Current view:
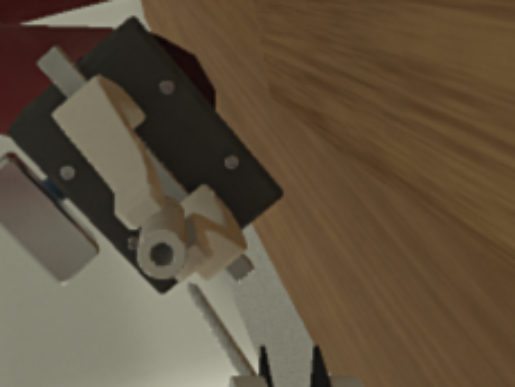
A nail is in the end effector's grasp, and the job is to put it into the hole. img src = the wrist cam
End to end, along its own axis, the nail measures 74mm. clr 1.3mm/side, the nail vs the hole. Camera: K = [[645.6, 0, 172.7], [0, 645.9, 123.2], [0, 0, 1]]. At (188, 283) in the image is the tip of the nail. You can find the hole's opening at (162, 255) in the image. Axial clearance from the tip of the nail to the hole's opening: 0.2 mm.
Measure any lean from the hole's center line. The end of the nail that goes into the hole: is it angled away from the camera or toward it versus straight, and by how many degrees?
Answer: Toward the camera, 2°
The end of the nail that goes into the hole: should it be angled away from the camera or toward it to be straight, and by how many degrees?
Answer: Away from the camera, 2°
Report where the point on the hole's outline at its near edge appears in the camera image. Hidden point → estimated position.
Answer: (162, 243)
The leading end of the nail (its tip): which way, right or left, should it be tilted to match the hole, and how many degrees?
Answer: Right, 12°
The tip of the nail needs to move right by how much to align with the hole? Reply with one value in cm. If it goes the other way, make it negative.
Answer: -0.57
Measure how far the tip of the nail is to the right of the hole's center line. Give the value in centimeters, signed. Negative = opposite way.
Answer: 0.57
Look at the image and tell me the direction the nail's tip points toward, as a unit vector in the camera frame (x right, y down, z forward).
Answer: [-0.21, -0.13, 0.97]
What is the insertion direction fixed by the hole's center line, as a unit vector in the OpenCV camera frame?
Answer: [0.00, -0.10, 0.99]
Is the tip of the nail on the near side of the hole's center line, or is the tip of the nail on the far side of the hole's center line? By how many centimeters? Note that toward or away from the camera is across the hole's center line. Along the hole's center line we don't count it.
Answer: far side, 0.63 cm
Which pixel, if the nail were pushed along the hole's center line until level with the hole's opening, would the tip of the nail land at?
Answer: (188, 282)
